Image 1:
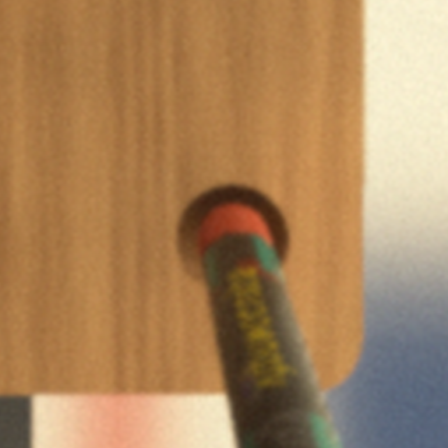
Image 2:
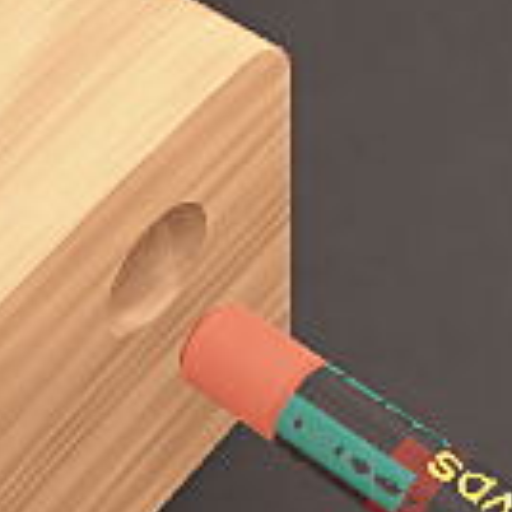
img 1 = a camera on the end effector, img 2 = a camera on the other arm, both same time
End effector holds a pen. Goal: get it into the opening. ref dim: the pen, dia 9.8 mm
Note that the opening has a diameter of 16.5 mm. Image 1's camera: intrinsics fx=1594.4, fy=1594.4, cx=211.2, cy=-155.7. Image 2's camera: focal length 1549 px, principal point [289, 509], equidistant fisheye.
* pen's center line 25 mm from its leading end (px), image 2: [398, 469]
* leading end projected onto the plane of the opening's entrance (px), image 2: [136, 291]

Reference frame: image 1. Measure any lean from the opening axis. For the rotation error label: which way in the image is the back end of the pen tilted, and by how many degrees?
Right, 4°

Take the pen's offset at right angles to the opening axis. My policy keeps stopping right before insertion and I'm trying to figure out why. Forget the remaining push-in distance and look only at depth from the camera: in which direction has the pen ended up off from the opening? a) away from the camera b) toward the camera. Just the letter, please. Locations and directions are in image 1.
b

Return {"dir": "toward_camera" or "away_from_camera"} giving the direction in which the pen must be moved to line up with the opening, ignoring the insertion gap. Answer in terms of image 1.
{"dir": "away_from_camera"}
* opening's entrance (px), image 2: [157, 269]
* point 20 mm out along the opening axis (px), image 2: [307, 369]
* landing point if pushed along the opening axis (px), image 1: [231, 216]
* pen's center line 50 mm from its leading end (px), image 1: [268, 376]

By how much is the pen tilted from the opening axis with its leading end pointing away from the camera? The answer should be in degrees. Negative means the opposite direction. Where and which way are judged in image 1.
2

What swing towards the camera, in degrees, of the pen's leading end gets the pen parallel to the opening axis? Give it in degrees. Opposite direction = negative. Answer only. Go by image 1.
2
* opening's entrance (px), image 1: [232, 239]
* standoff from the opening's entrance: 9 mm
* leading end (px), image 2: [205, 338]
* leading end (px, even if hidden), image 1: [232, 237]
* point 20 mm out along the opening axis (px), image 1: [234, 289]
